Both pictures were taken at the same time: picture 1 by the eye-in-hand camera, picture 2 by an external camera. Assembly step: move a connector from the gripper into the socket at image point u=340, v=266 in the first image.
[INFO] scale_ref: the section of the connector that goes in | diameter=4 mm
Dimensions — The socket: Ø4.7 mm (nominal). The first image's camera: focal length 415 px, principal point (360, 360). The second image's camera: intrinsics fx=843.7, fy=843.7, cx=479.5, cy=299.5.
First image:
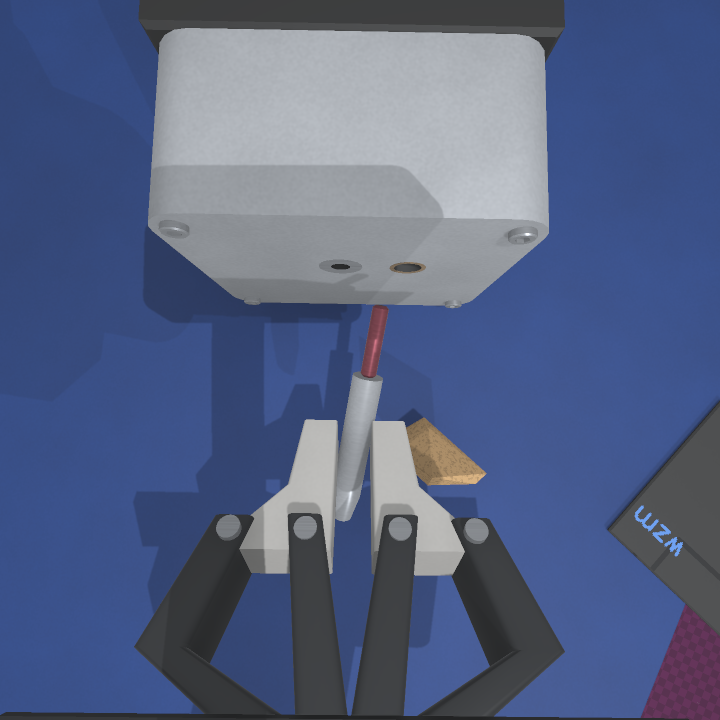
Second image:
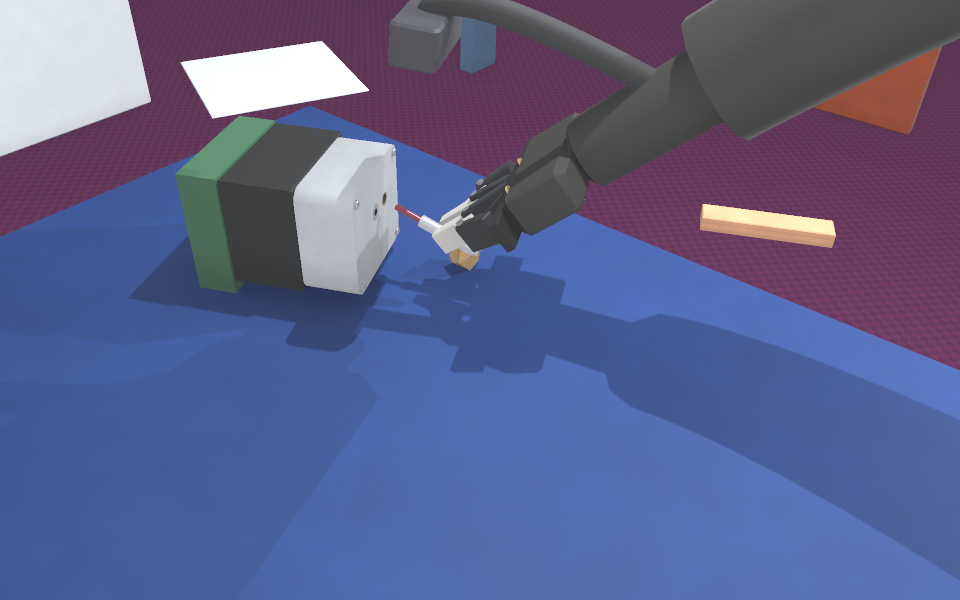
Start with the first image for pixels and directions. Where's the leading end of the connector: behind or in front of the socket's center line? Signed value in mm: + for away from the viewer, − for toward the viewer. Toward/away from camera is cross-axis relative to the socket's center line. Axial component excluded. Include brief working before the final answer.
The first image: tip at (381, 305), socket at (340, 266)
The second image: tip at (395, 206), socket at (375, 212)
Let g be the gap along the axis, d the offset away from the first image's camera, and s the offset to the right in the first image
s ≈ 10.0 mm
In the first image it looks 8.8 mm out along the axis: 0.95 g + 0.3 d - 0.02 s = 8.8
In the second image it looks -5.2 mm across the axis (down is positive): 0.84 d - 0.55 s = -5.2
Solving: g = 9.4 mm, d = 0.4 mm
Answer: 0.4
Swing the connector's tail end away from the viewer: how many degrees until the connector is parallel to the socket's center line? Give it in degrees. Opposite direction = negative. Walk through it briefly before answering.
If it were straight, the connector would be seen about 77° from end-on
It's seen about 95° from end-on
Its tail end leans 95 - 77 = 18° away from the viewer, so its tip points toward the viewer
Answer: -18
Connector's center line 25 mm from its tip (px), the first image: (363, 402)
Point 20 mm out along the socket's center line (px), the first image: (338, 348)
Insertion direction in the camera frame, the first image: [0.02, -1.00, 0.09]
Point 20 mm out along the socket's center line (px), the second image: (407, 216)
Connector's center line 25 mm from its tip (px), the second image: (431, 226)
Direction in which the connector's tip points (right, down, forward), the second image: [-0.87, -0.49, 0.09]
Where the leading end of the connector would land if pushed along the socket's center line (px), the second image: (381, 204)
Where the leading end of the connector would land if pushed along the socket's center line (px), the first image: (381, 267)
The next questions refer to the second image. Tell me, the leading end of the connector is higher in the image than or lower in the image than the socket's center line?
Higher
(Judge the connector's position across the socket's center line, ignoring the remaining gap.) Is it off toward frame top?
Yes
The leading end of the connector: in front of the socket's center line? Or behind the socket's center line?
Behind
